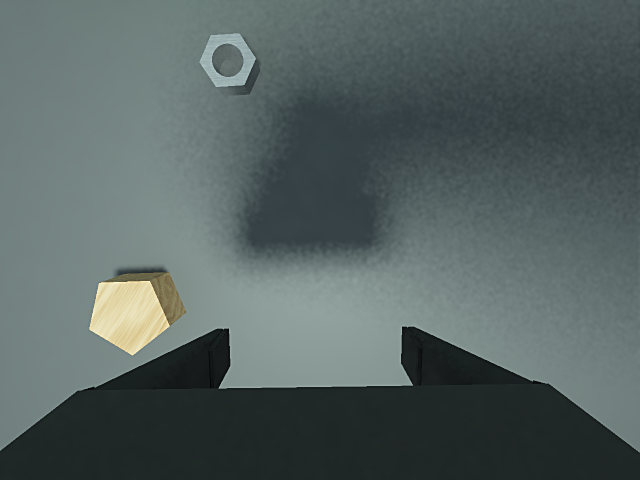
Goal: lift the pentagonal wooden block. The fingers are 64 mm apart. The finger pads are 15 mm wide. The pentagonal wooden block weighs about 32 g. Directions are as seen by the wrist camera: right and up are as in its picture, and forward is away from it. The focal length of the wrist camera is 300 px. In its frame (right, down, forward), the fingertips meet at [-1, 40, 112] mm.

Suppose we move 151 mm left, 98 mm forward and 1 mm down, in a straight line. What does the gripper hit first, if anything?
The pentagonal wooden block

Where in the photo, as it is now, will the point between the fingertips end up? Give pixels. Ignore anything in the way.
[102, 297]

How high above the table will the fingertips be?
20 mm
